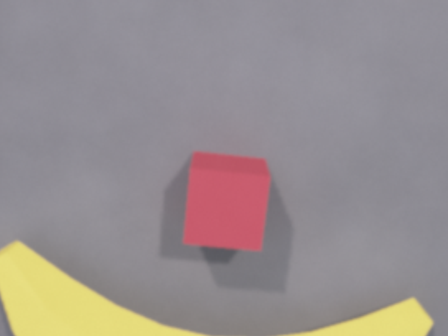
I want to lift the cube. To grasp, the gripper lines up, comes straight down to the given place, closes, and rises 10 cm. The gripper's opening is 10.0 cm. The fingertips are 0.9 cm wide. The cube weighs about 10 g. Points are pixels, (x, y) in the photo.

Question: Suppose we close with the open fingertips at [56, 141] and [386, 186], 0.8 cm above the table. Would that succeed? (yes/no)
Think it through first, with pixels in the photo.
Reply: Way in: clear.
The fingers overlap it by 1.5 cm from their tips.
Width at the pads: 2.2 cm
Once gripped, the pads press on it head-on.
Weight: about 10 g
Center of mass: [226, 199], 1.0 cm horizontally from the middle of where it's gripped
The pads can hold that.
Answer: yes
